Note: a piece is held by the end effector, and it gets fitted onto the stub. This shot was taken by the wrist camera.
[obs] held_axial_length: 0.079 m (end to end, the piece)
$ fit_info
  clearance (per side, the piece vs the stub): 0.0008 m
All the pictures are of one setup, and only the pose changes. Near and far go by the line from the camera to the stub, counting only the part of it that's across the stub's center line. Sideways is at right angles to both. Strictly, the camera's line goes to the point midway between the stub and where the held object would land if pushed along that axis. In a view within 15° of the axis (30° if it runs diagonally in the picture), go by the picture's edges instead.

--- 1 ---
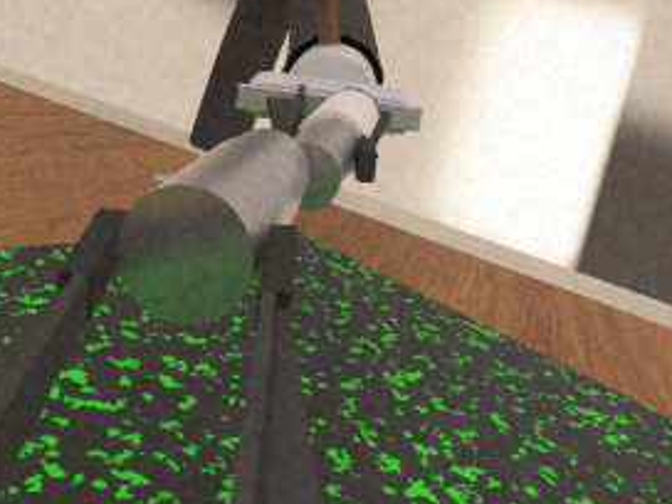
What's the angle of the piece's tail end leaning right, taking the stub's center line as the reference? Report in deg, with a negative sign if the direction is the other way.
0
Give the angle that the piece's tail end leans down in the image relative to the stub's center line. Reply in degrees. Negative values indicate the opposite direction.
0
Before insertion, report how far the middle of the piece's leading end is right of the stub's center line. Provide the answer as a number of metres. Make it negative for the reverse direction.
-0.0137
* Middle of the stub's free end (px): (306, 176)

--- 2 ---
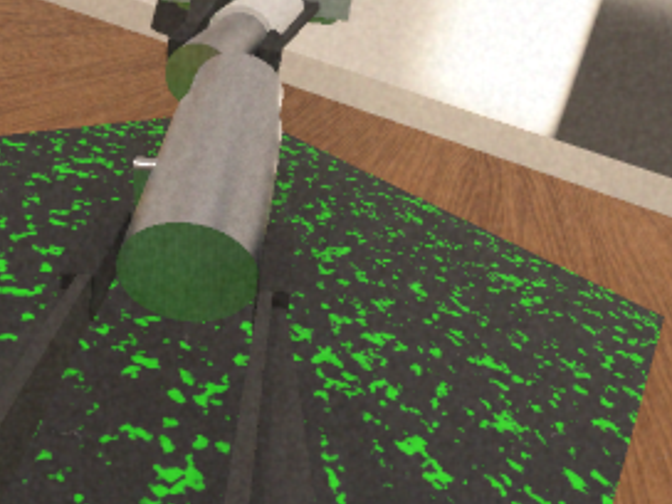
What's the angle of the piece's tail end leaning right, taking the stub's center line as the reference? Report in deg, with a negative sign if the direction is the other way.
6
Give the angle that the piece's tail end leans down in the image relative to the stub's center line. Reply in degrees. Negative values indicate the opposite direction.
16
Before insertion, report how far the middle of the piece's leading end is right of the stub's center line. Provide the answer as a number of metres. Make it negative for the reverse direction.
0.0152
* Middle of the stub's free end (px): (199, 77)

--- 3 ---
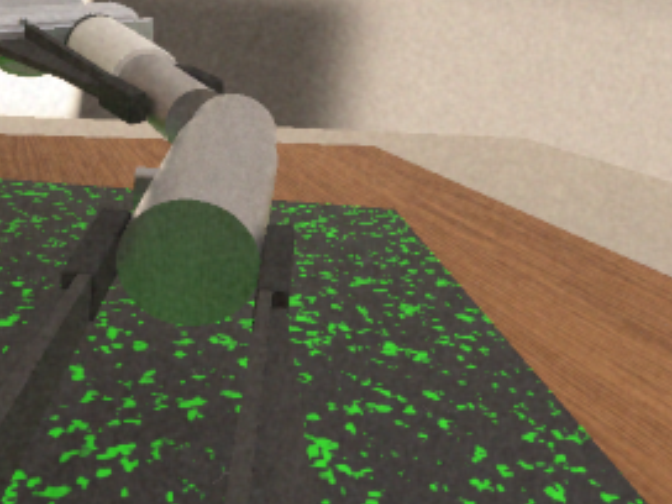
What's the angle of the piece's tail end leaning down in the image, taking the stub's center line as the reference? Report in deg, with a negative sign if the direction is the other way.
23
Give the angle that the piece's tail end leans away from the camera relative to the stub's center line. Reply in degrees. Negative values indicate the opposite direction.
-26
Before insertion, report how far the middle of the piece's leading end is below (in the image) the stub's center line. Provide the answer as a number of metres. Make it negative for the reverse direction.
-0.0037
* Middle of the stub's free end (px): (197, 120)

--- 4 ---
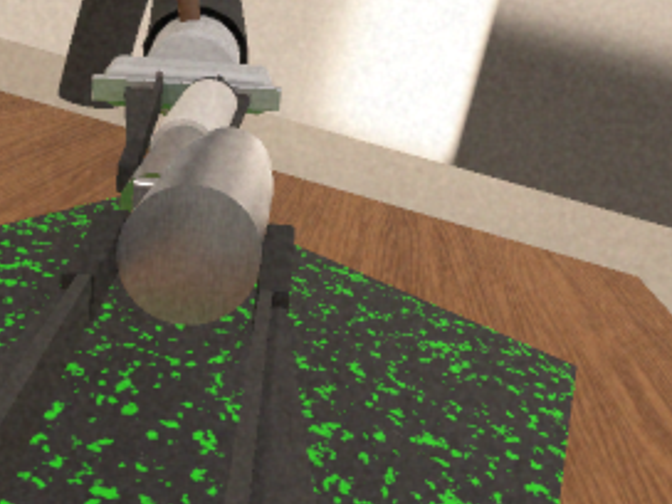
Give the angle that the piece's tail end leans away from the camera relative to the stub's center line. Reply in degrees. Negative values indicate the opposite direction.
-7
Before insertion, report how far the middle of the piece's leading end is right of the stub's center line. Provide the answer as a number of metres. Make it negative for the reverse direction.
0.0185
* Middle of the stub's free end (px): (154, 205)

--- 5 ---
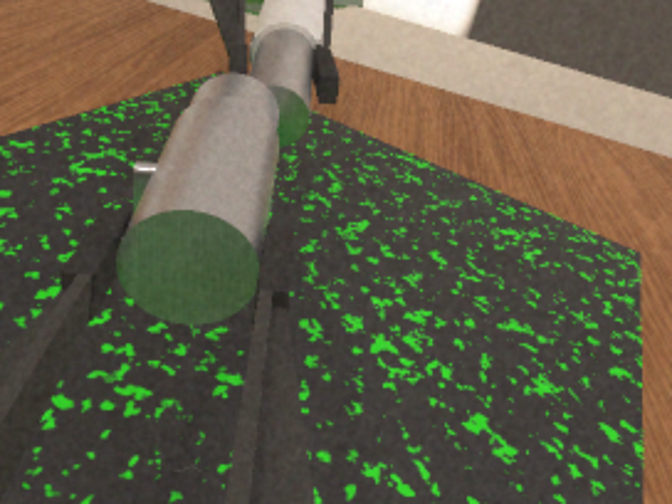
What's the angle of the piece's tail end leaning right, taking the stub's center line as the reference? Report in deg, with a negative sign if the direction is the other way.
0
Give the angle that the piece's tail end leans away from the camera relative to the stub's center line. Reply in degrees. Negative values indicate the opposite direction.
0
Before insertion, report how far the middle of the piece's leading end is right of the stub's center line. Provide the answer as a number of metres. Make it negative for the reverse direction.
-0.0135
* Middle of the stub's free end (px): (274, 117)
